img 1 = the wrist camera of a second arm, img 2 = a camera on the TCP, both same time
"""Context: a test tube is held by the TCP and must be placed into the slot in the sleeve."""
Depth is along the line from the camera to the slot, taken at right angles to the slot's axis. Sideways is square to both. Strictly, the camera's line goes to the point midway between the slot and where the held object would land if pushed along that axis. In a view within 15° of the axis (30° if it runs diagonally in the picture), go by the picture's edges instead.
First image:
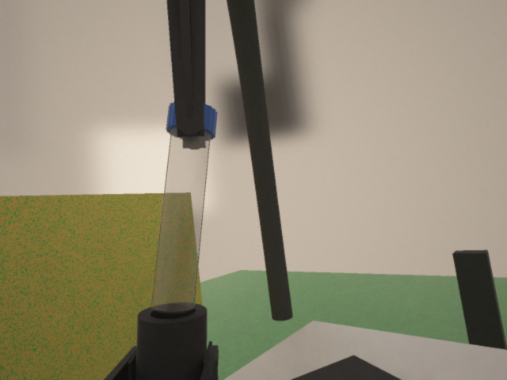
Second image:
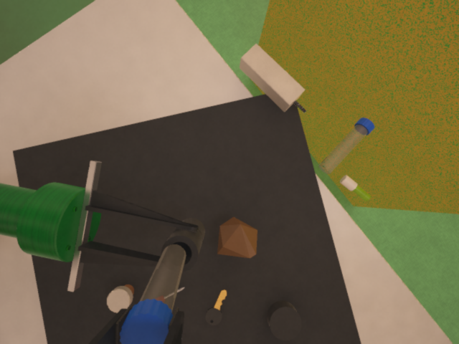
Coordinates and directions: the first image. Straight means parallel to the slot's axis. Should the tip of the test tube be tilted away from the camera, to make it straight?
Yes

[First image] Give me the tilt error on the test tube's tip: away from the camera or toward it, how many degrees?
Toward the camera, 2°

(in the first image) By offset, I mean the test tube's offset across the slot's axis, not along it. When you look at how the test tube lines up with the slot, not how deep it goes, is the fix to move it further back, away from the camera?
Yes

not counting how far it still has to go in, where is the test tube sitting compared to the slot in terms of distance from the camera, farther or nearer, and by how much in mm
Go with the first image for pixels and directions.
nearer, 3.7 mm
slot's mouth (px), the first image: [173, 311]
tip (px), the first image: [172, 308]
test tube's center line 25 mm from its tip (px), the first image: [178, 250]
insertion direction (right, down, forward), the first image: [0.01, 1.00, -0.10]
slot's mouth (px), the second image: [179, 253]
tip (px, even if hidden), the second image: [174, 255]
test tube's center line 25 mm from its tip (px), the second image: [169, 269]
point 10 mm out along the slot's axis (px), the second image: [177, 258]
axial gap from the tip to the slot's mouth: 2.5 mm
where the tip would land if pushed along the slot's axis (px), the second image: [174, 254]
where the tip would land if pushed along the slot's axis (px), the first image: [172, 314]

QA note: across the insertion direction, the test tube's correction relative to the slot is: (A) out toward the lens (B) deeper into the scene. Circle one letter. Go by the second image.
A

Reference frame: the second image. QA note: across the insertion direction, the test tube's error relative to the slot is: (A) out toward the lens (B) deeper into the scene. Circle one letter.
B
